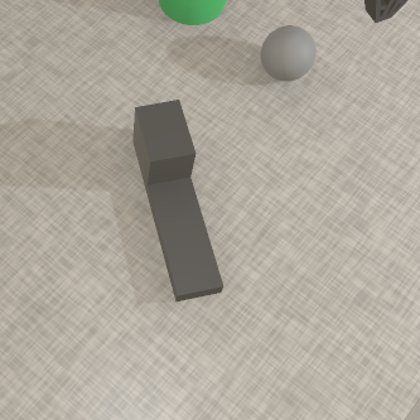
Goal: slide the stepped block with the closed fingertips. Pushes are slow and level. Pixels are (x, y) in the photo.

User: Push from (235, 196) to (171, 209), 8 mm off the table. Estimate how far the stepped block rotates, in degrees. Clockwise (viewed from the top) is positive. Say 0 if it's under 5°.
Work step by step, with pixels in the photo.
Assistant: In the photo, it goes mostly left.
The center of mass is at (169, 177). Projected to the push's height, it's at (168, 183).
The push's line passes below the center of mass.
Pushing left, below the center of mass, turns it clockwise.
Answer: 28
